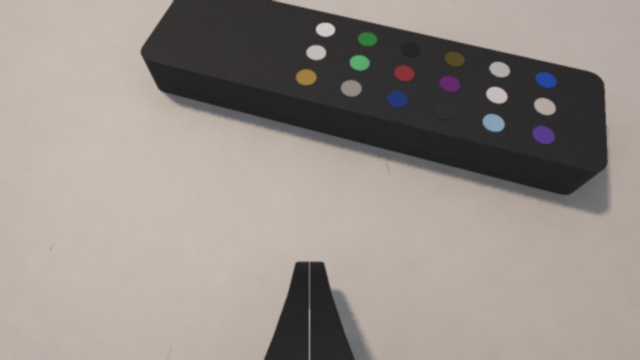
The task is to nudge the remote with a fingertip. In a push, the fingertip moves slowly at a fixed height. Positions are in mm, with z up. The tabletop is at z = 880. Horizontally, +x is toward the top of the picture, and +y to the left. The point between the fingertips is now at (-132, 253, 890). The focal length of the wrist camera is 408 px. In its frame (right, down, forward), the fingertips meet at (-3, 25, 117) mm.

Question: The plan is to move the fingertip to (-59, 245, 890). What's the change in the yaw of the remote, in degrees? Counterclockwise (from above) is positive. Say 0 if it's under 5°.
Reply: -15

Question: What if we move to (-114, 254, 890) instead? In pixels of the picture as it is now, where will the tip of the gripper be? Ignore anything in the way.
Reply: (307, 209)

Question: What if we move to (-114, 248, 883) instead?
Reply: (328, 217)
